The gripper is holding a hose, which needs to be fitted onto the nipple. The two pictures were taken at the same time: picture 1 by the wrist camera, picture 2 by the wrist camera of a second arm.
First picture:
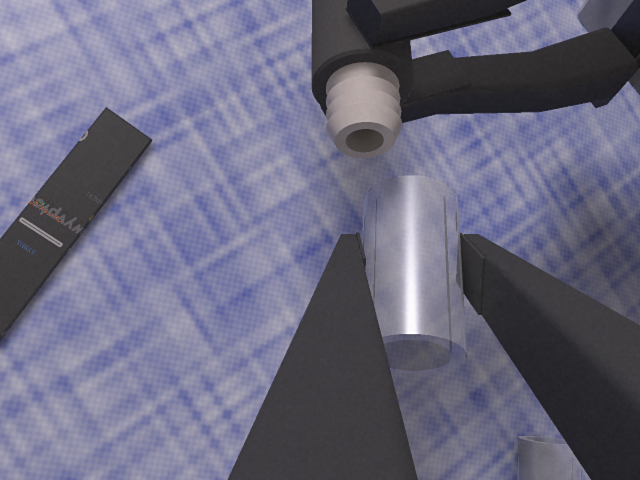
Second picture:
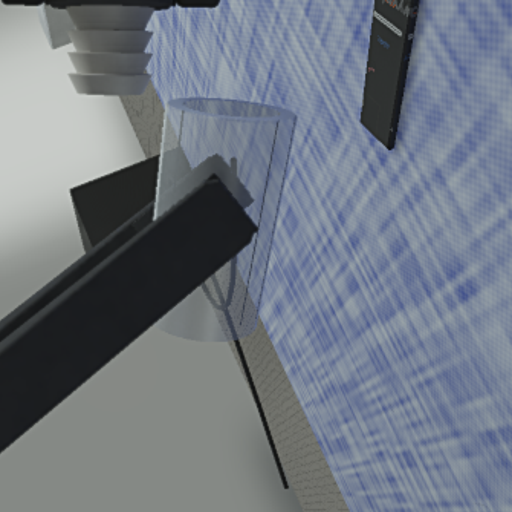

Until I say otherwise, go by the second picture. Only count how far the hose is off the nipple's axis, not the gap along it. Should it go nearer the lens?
No
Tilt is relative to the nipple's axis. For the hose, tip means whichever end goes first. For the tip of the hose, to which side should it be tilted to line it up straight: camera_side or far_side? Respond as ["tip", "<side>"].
["tip", "far_side"]
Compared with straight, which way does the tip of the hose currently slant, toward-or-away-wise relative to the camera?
Toward the camera
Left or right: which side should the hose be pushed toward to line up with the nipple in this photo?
left
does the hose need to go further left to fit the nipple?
yes
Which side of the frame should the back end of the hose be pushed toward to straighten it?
Right
